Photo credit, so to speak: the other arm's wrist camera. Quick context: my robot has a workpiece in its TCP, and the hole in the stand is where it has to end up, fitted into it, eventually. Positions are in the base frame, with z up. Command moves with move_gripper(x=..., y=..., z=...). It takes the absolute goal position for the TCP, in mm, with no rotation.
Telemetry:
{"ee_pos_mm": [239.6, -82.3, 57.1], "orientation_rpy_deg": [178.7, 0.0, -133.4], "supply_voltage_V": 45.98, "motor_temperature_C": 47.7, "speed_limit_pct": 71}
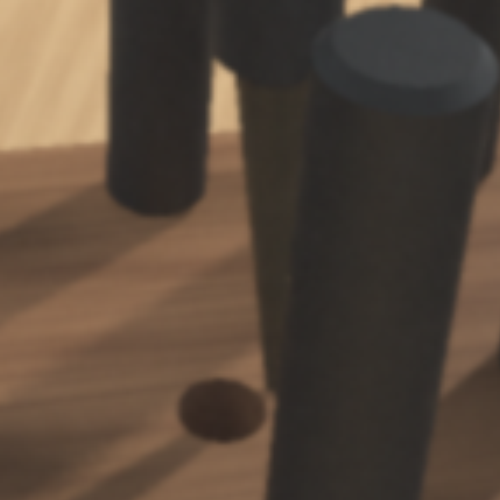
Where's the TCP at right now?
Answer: [239.6, -82.3, 57.1]

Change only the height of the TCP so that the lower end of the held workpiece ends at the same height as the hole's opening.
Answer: move_gripper(x=239.6, y=-82.3, z=56.9)

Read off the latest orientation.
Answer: [178.7, 0.0, -133.4]
